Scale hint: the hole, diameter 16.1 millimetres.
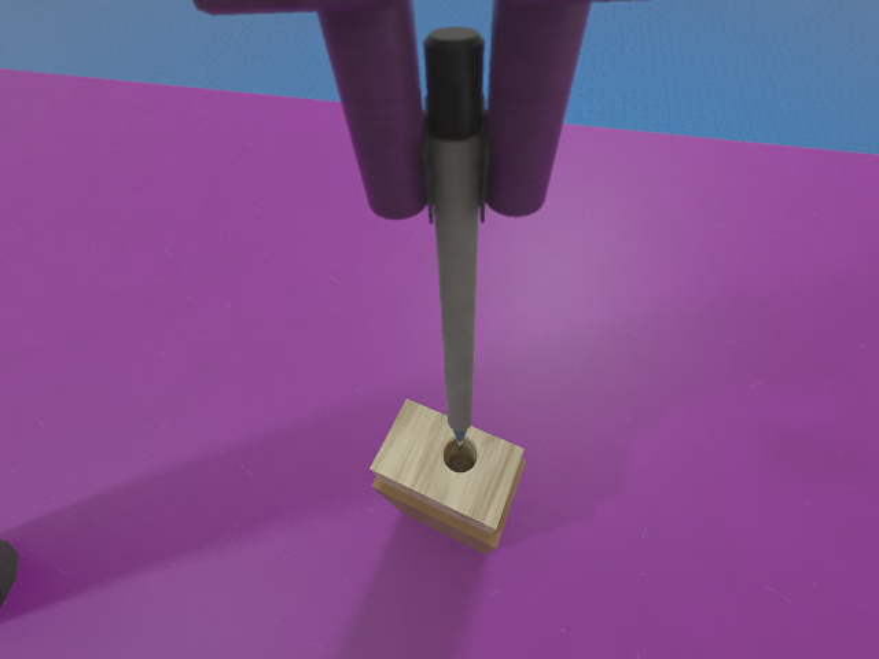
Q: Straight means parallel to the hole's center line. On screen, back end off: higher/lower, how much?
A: Higher, 9.9°

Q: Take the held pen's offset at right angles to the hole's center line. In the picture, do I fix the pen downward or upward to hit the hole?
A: Fix it downward in the picture.
